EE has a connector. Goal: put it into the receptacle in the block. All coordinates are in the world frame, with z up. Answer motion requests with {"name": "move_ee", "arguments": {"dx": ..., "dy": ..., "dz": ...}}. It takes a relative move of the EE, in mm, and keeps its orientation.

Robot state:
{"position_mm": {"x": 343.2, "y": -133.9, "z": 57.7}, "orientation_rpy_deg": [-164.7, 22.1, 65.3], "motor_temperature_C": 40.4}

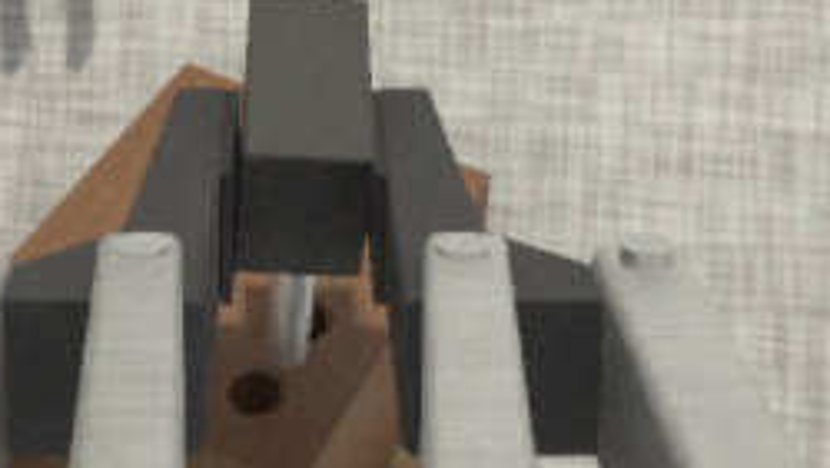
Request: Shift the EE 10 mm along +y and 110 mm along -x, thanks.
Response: {"name": "move_ee", "arguments": {"dx": -110.0, "dy": 10.0, "dz": 0.0}}
